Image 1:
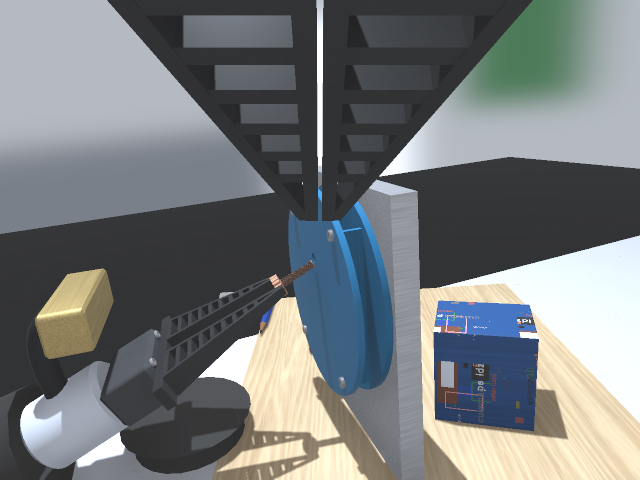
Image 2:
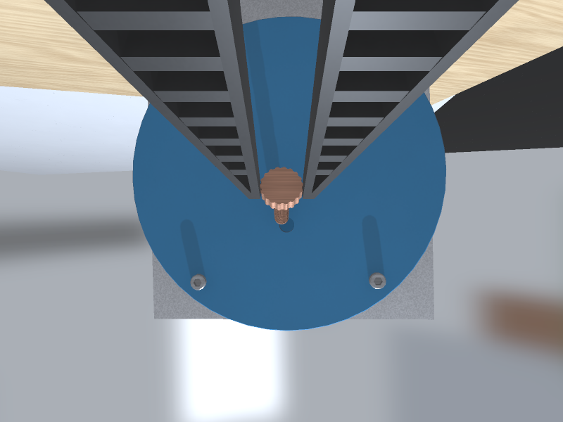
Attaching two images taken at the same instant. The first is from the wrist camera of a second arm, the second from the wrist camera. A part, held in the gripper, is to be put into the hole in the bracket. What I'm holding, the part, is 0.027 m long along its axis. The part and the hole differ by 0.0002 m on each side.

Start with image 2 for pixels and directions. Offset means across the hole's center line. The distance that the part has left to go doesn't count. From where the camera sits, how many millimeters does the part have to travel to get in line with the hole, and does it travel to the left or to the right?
2.1 mm, to the right

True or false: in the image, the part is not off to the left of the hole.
False

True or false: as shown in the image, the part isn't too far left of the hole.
False

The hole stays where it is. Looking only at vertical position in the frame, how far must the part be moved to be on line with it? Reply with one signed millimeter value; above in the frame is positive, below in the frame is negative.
-2.9 mm

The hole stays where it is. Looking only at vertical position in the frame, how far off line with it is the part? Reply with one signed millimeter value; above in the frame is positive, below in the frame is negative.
+2.9 mm

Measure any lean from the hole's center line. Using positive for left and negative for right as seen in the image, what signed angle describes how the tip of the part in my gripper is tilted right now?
4°

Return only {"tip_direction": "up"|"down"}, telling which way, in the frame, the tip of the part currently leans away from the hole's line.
{"tip_direction": "down"}
